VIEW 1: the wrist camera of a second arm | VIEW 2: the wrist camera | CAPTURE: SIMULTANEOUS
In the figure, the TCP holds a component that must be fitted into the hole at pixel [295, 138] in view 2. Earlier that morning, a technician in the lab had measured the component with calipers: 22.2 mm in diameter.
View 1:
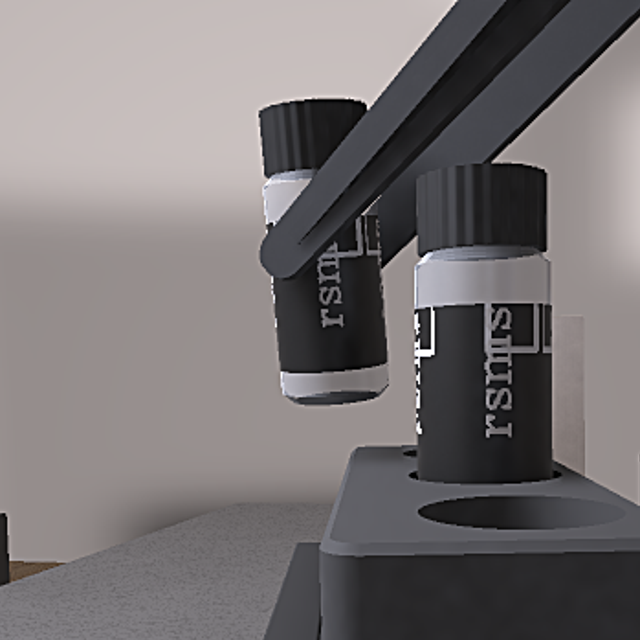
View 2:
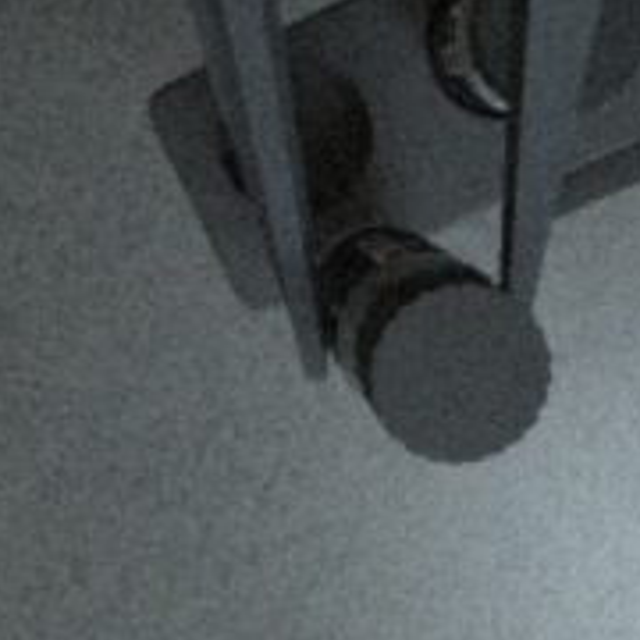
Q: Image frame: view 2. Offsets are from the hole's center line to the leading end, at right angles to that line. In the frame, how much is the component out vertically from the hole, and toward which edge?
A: 23.1 mm, toward the bottom edge
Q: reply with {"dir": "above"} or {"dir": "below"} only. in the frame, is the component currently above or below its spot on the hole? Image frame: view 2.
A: {"dir": "below"}
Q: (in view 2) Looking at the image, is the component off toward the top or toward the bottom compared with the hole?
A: It's off toward the bottom of the image.
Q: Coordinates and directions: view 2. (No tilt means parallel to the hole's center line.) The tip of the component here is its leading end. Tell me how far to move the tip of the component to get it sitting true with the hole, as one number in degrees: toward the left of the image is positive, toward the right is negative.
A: -7°
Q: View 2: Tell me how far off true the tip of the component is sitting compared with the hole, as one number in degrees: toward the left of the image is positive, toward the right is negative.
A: 7°
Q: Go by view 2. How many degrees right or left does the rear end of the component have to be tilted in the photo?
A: 7° left.
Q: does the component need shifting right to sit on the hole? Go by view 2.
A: no
